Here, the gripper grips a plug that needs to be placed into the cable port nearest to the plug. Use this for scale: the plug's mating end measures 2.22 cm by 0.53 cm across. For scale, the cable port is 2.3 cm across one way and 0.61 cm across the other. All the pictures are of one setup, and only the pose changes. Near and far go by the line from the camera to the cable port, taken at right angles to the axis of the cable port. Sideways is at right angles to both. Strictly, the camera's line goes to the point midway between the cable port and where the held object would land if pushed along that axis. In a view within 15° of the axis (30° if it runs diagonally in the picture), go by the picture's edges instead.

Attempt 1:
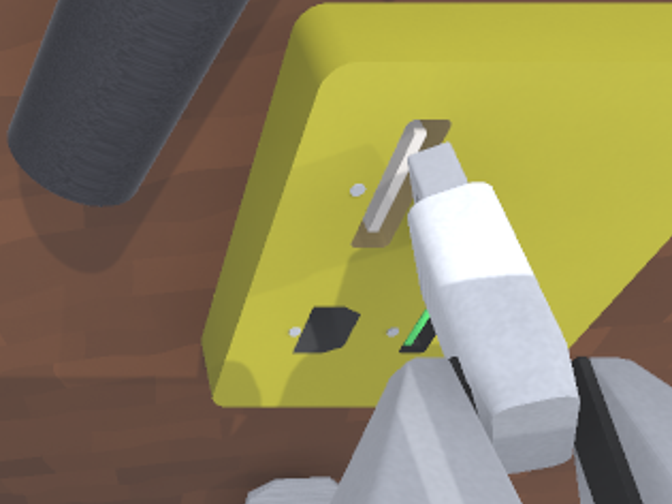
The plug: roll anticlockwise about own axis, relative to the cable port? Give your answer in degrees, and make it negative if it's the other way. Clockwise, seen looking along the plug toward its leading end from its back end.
30

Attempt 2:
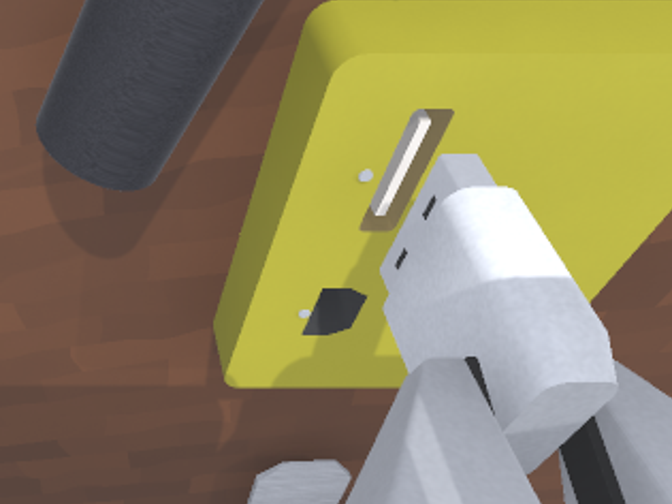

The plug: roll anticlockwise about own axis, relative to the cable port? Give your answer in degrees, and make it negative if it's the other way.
0
